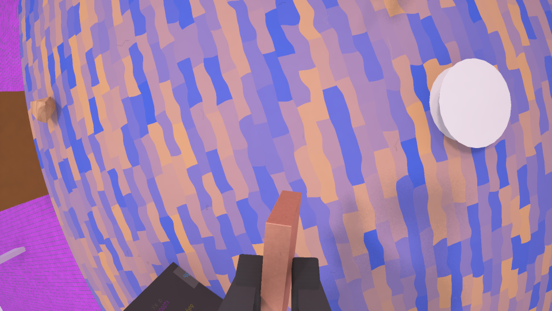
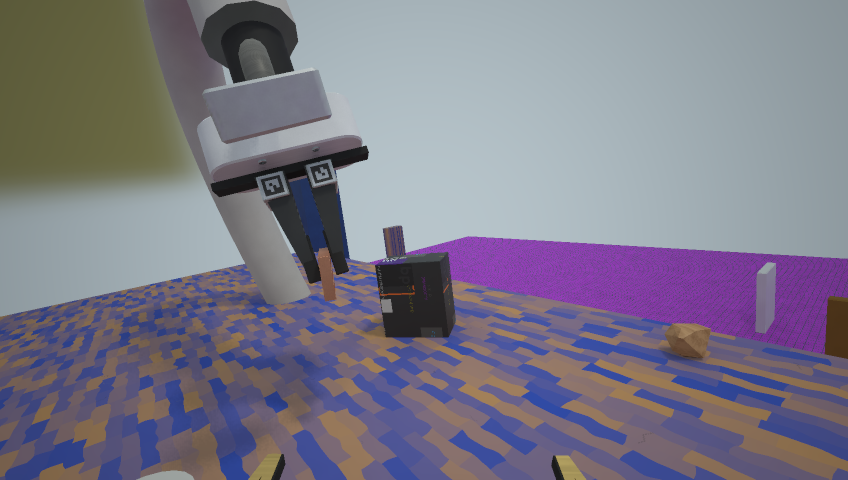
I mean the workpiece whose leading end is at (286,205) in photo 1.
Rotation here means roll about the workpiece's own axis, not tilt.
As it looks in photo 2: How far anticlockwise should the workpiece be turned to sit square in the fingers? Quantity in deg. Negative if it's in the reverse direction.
8
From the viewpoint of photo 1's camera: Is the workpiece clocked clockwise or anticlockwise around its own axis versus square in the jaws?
clockwise
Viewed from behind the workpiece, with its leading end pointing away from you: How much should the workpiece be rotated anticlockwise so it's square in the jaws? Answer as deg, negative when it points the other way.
-8
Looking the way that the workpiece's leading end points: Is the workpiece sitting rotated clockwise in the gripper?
no
